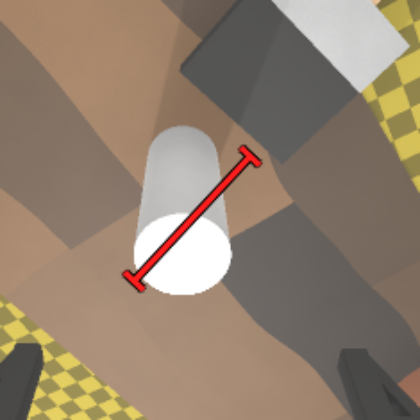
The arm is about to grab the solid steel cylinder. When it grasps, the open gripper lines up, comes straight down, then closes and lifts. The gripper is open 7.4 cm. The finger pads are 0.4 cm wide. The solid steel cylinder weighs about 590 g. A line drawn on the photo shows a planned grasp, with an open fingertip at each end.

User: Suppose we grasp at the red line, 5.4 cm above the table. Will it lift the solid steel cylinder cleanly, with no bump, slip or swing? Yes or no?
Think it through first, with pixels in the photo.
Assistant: Open fingertips: [134, 281] and [250, 156]
Way in: clear.
The fingers overlap it by 3.1 cm from their tips.
Width at the pads: 3.3 cm
Once gripped, the pads press on it about 10° from head-on.
Weight: about 590 g
Center of mass: [182, 199], 0.5 cm horizontally from the middle of where it's gripped
The pads can hold that.
Answer: Yes
